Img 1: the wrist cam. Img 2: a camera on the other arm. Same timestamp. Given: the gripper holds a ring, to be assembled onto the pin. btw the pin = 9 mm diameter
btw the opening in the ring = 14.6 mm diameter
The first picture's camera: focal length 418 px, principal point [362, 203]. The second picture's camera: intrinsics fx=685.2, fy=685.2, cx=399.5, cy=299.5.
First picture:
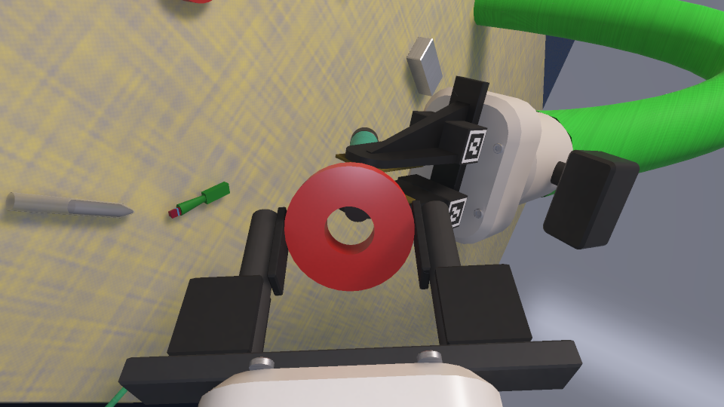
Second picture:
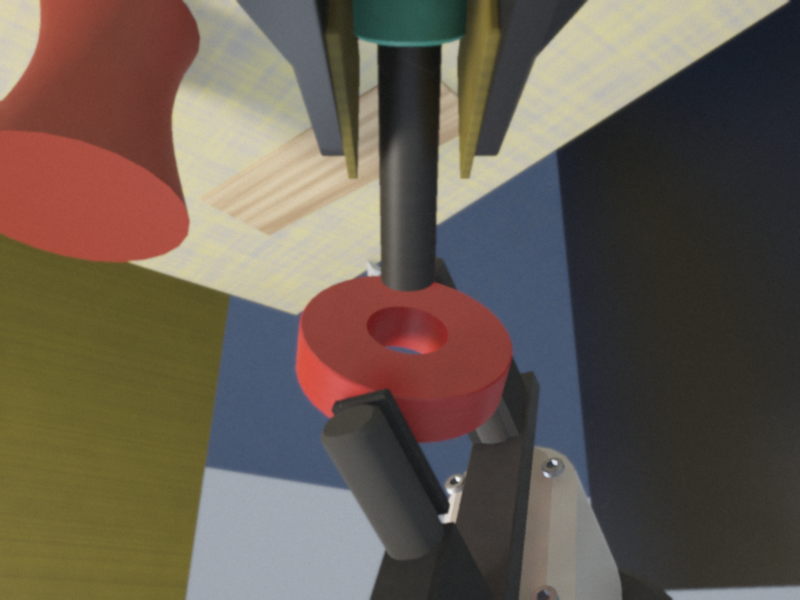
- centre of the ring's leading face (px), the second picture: [407, 329]
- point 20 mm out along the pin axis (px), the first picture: [355, 235]
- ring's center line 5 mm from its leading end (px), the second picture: [403, 351]
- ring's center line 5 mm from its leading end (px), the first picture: [349, 226]
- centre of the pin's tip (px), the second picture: [408, 278]
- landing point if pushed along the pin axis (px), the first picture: [352, 208]
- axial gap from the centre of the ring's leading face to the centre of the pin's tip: 11 mm

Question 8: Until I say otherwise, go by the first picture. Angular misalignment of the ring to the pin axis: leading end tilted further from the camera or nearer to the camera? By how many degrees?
further, 8.2°

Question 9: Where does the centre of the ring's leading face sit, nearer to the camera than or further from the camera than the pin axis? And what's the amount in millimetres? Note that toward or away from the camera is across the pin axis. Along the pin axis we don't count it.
0 mm
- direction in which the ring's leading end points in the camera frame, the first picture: [0.01, -0.22, 0.97]
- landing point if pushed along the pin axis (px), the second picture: [407, 272]
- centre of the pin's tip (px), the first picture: [357, 209]
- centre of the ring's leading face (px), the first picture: [350, 222]
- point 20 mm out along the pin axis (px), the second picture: [407, 374]

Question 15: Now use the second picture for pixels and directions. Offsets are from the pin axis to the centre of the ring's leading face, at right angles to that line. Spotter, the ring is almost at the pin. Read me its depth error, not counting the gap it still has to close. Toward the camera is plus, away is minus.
-2 mm
